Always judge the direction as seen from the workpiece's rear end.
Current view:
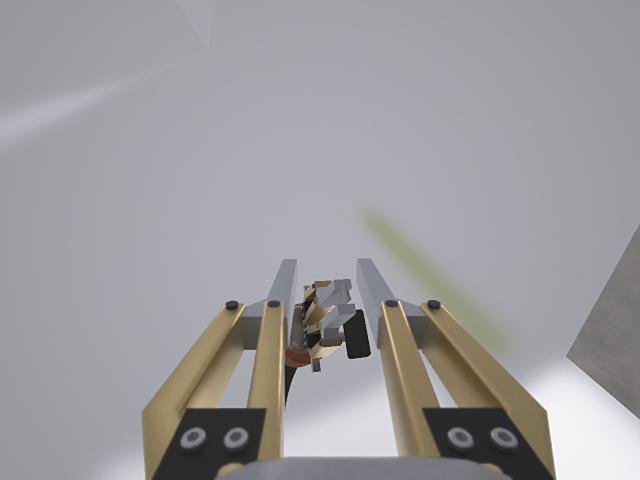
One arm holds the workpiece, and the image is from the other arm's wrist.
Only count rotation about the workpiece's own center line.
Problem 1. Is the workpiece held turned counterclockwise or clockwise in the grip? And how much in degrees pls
Clockwise, 10 degrees
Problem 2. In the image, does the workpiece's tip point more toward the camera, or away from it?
Toward
